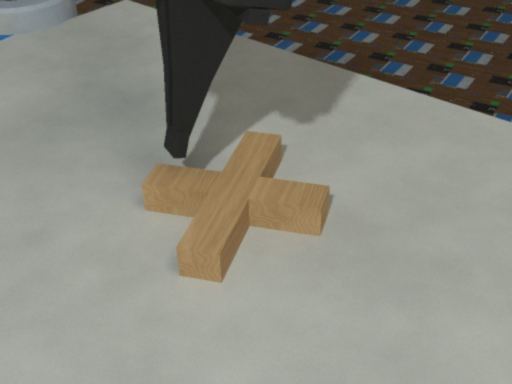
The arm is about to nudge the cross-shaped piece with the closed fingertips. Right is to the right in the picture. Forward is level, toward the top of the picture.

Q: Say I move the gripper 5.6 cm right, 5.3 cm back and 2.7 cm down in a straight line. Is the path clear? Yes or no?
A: No
